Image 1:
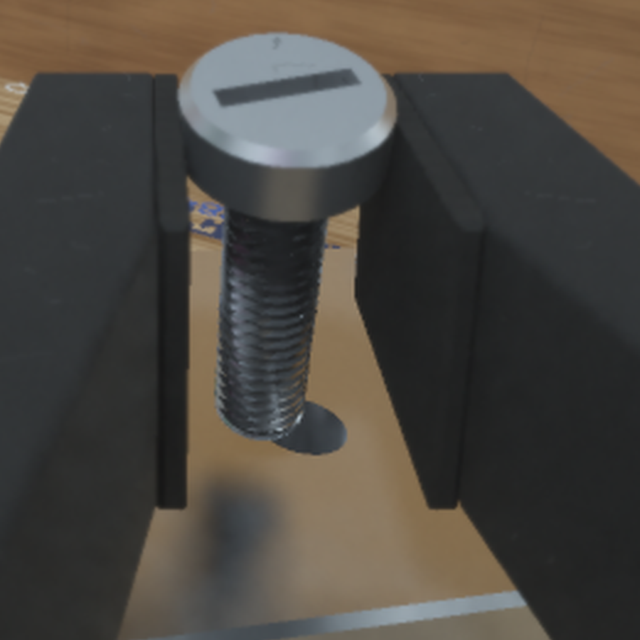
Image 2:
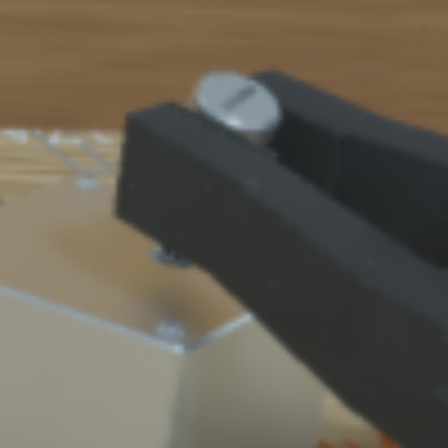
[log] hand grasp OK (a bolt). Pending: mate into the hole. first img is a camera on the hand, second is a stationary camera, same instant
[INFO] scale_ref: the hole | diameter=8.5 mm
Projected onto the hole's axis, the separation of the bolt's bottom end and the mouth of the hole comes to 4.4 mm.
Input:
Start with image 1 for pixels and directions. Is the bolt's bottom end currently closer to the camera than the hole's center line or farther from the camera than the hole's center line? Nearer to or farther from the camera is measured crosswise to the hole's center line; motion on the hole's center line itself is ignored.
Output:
Closer
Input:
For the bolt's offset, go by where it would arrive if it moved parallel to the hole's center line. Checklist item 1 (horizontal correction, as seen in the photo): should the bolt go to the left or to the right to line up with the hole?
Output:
Right
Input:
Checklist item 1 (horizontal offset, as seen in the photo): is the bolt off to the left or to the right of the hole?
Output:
Left
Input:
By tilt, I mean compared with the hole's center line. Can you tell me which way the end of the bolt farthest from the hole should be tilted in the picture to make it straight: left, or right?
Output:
Right
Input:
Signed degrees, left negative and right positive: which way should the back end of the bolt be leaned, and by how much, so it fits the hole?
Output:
+2°
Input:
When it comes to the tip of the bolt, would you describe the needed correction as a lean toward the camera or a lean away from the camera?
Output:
Toward
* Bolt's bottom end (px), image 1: [258, 403]
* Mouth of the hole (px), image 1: [300, 425]
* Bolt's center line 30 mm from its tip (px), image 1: [283, 134]
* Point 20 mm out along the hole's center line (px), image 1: [336, 225]
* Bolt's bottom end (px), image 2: [176, 247]
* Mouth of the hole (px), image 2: [174, 259]
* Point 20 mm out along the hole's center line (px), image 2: [191, 153]
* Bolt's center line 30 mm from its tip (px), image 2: [231, 117]
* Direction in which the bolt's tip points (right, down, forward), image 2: [-0.21, 0.81, 0.55]
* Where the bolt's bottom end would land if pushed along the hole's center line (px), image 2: [172, 270]
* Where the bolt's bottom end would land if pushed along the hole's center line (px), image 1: [251, 447]
